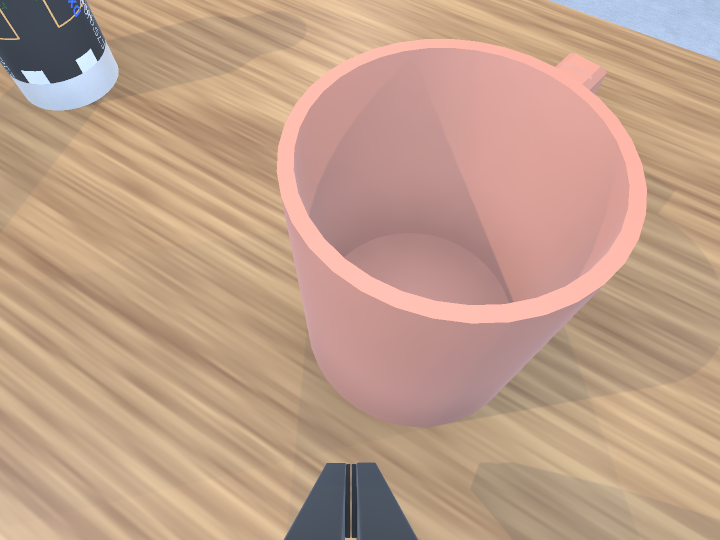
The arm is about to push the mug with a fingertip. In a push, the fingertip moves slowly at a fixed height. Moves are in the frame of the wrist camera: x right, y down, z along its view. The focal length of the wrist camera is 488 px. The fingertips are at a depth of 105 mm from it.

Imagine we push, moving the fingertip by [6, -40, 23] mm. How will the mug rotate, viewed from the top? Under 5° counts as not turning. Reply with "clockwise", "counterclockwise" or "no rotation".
clockwise
